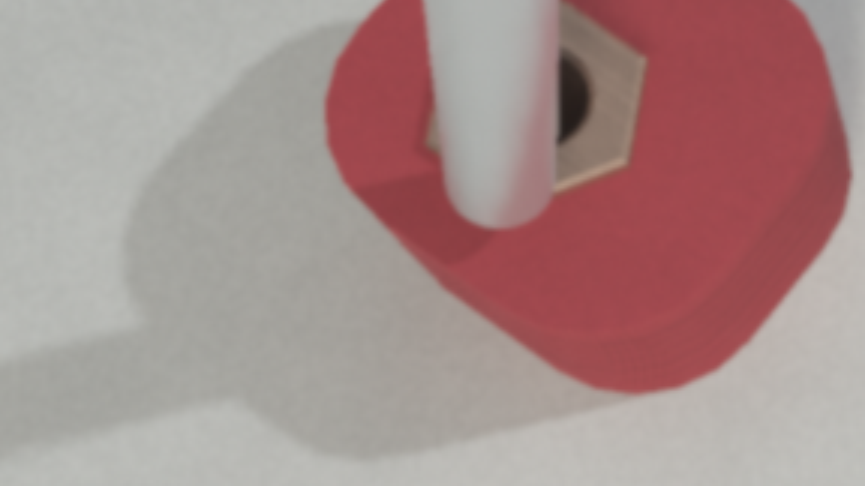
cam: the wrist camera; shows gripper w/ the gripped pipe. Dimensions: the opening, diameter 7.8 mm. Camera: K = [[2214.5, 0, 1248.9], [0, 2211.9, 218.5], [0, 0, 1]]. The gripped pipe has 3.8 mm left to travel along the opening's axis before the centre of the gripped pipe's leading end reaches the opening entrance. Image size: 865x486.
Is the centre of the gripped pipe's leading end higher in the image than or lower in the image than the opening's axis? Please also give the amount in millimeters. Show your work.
Bottom at [500, 178], opening at [535, 97]
Gap along the axis ≈ 3.8 mm
Pushed straight in, it lands at [513, 195]
Its miss has a component of 98.7 px down in the image
Scale that way ≈ 12.63 px/mm
Offset = 98.7 / 12.63 = 7.8 mm
Answer: 7.8 mm lower

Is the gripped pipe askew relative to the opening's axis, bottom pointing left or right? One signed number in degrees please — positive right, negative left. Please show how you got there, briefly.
Bottom at [500, 178]
30 mm back along its center line: [492, 10]
If it were straight, that would be at [379, 13]
The difference has a component of 108.5 px right
At about 17.07 px/mm, that's 108.5 / 17.07 = 6.4 mm
Its tail end leans asin(6.4 / 30) = 12° that way, so its bottom points left
Answer: -12

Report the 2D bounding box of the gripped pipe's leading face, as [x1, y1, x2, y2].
[445, 129, 555, 227]

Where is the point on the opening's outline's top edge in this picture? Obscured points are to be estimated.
[540, 49]

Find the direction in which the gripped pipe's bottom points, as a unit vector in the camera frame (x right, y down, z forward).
[-0.29, 0.32, 0.90]

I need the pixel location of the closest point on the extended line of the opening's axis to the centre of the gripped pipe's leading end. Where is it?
[523, 78]
